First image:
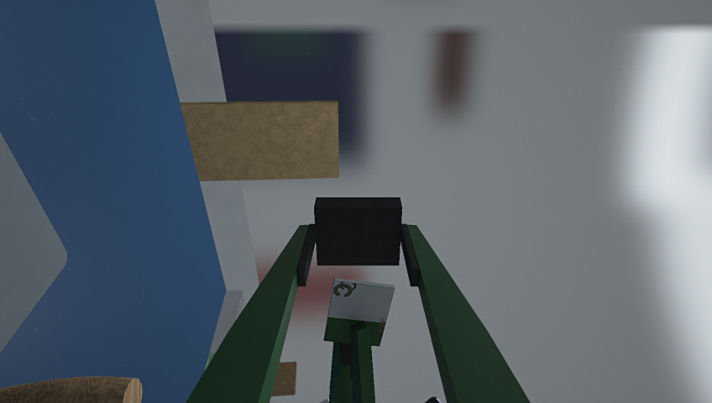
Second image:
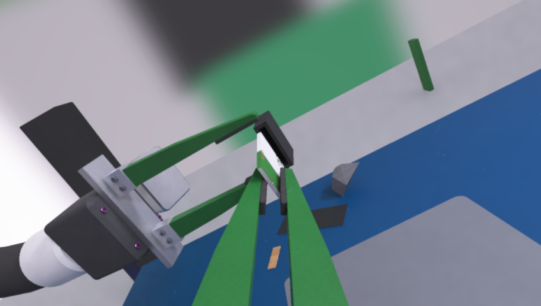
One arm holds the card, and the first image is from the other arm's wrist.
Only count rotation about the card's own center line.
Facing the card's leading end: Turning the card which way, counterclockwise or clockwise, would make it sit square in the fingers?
Counterclockwise
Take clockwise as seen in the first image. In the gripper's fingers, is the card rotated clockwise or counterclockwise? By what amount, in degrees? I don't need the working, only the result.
31° clockwise
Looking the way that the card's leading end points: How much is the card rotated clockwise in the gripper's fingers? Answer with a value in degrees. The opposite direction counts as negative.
-31
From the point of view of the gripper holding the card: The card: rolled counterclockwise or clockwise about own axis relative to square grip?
Counterclockwise
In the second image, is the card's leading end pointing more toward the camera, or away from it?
Away
